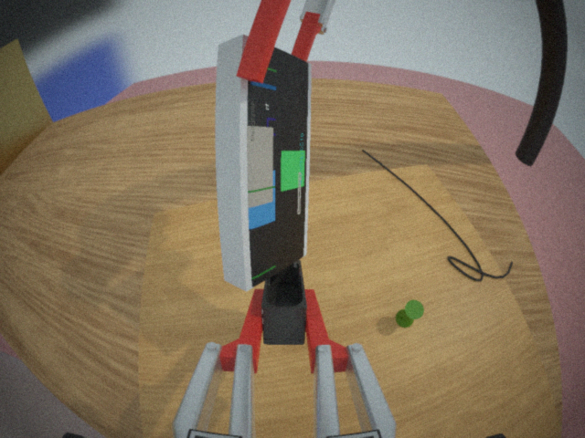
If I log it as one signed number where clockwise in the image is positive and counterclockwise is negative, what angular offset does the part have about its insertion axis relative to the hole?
37°

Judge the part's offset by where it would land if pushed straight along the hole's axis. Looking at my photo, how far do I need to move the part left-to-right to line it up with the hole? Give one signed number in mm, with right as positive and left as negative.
+9.0 mm

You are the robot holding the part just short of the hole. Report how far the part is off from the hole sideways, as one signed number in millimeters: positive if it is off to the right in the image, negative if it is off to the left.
-9.0 mm

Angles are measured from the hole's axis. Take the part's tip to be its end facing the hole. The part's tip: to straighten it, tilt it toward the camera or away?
Toward, by 2°.

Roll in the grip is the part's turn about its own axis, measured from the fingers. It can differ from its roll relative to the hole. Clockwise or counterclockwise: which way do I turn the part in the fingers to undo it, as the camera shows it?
counterclockwise
